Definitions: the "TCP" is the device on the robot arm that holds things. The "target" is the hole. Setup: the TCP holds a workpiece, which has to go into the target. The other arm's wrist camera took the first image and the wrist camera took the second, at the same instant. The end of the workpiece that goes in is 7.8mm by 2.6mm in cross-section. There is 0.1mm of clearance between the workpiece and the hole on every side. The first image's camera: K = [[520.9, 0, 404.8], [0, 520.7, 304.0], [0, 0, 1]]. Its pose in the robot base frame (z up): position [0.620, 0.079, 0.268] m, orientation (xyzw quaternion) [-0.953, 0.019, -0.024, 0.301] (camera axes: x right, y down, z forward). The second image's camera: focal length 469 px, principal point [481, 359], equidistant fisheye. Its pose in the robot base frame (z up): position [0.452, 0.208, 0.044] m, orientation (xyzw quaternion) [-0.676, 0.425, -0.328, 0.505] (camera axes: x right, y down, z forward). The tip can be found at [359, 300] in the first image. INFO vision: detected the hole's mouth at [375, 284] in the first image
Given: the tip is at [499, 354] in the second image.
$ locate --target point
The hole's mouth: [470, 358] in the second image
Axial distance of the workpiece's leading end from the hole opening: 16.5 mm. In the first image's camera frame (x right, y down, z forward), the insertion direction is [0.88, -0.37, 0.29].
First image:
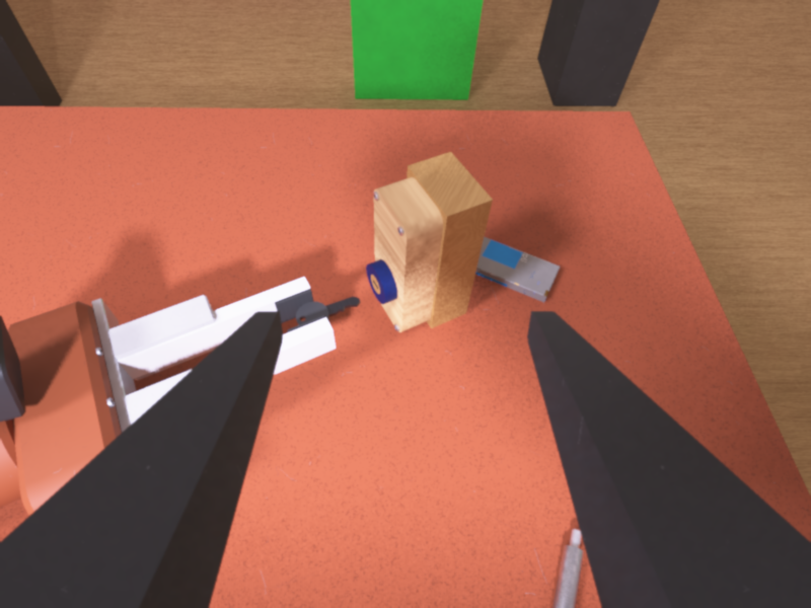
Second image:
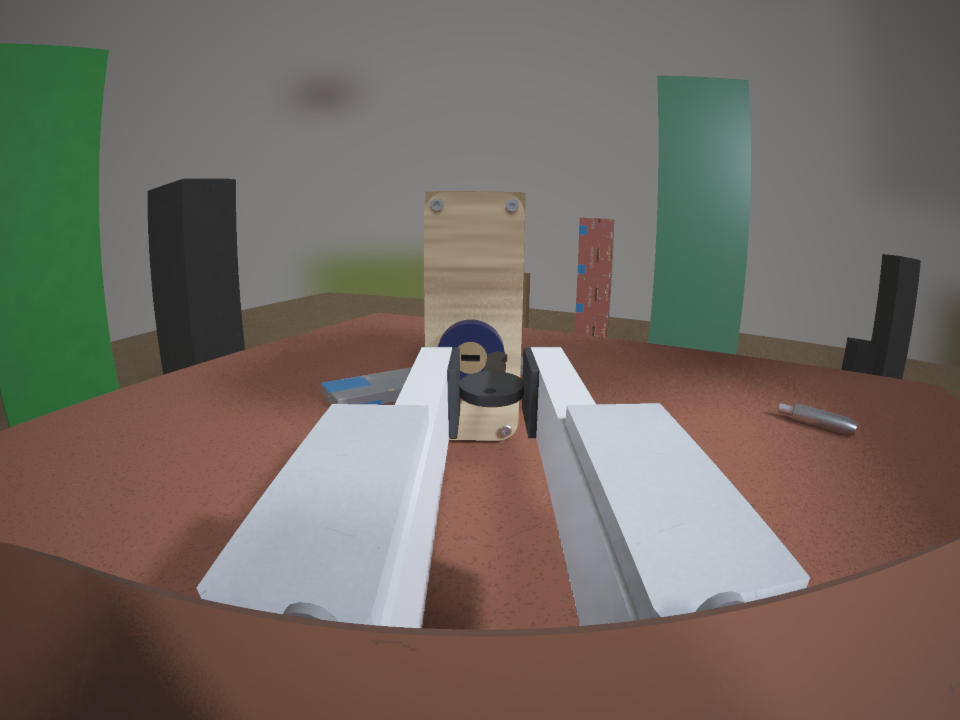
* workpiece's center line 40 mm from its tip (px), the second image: [488, 399]
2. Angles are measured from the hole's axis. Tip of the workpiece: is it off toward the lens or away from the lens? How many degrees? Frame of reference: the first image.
Toward the lens, 7.3°
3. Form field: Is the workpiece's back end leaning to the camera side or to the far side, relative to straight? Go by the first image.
The back end leans 7.3° to the far side.
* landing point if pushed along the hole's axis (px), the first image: [383, 291]
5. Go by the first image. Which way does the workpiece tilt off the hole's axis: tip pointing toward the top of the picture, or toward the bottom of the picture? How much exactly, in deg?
down, 2.7°
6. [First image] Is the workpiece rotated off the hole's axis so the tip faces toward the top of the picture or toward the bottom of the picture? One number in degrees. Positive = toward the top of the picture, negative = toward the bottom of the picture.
-2.7
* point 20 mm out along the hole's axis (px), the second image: [469, 372]
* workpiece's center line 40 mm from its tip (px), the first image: [299, 321]
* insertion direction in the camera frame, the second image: [0.00, -0.27, 0.96]
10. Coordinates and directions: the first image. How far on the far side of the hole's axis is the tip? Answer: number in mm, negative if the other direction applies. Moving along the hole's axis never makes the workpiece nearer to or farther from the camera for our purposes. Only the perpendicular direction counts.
-11.3
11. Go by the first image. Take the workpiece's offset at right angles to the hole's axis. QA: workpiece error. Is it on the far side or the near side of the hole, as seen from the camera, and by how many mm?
Near side, 11.3 mm
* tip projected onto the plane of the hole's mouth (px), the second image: [497, 344]
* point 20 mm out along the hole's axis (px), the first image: [348, 295]
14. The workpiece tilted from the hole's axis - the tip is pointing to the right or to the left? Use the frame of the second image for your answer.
right
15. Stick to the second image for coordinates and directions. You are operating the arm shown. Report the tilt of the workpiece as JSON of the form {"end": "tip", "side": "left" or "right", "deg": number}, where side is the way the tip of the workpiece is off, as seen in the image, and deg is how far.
{"end": "tip", "side": "right", "deg": 6.4}
